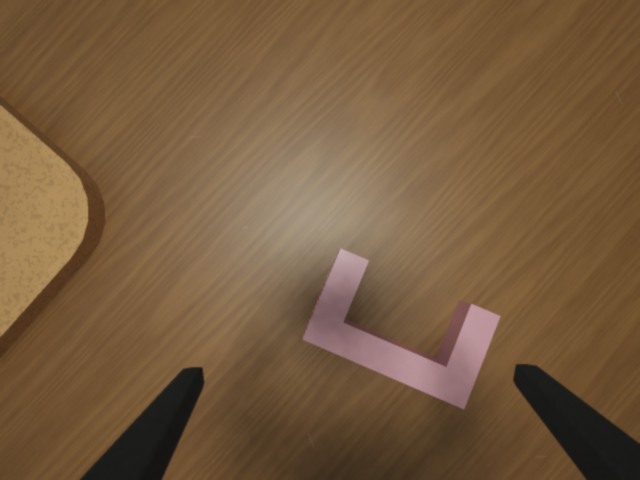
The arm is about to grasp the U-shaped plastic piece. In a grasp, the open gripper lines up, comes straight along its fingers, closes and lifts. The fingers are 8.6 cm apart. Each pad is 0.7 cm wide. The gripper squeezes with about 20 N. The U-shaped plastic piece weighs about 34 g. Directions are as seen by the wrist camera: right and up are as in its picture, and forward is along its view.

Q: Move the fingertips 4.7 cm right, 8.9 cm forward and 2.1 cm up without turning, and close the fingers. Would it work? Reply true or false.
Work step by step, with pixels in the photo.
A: Open fingertips: (347, 270) and (509, 269)
Their height above the table: 0.5 cm
Way in: a finger hits the U-shaped plastic piece at (348, 284).
Answer: false

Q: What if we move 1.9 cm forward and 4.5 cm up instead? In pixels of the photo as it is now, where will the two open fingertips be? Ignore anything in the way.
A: (222, 218) and (482, 215)

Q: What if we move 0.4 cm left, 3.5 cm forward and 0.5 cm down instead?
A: (223, 353) and (451, 351)

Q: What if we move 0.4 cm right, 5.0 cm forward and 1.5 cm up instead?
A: (253, 293) and (458, 291)

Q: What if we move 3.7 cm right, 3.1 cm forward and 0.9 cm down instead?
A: (333, 366) and (568, 364)

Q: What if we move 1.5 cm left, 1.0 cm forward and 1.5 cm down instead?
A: (163, 411) and (446, 409)

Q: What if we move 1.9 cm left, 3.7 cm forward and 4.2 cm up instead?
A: (185, 228) and (409, 226)
